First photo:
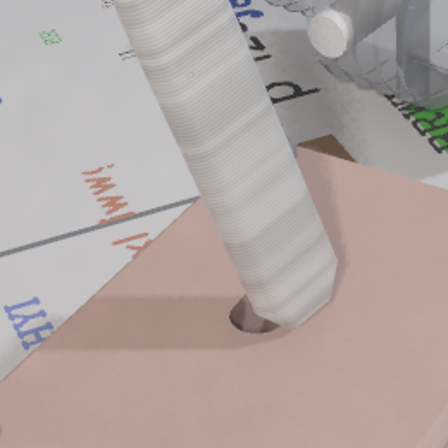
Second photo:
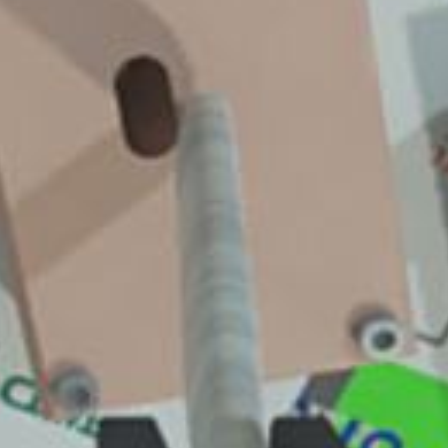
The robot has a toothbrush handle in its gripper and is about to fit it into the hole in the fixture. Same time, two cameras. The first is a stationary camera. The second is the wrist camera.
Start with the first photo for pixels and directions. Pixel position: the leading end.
(306, 308)
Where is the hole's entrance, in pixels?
(273, 298)
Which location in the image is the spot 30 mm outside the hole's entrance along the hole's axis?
(260, 93)
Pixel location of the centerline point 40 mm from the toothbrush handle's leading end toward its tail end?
(188, 40)
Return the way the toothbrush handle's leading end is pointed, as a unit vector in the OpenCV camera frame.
[0.28, 0.78, 0.56]
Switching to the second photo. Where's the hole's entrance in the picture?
(146, 107)
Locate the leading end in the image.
(201, 119)
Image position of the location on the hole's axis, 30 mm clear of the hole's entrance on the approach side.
(205, 194)
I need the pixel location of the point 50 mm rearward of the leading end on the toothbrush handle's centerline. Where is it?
(222, 394)
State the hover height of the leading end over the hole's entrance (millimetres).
2.2 mm
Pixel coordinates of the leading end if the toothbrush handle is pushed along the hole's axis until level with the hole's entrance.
(196, 113)
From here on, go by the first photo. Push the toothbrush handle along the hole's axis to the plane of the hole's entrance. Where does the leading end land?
(307, 322)
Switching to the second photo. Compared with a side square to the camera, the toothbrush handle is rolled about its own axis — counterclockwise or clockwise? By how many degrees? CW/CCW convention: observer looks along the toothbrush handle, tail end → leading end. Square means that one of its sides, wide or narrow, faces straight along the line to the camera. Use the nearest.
Clockwise, 15°
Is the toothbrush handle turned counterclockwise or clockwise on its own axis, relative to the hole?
Clockwise
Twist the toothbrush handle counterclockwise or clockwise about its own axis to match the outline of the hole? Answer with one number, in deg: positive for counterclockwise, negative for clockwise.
19
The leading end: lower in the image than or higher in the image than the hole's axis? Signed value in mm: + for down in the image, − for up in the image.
0.7
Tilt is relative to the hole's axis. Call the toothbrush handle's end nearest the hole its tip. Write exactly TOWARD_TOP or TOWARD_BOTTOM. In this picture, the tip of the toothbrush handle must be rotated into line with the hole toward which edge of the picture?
TOWARD_BOTTOM
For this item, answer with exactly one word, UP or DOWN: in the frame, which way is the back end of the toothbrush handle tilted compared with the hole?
DOWN
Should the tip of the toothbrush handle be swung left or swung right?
It should be swung left.
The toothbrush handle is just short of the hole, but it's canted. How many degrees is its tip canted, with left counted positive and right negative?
-10°
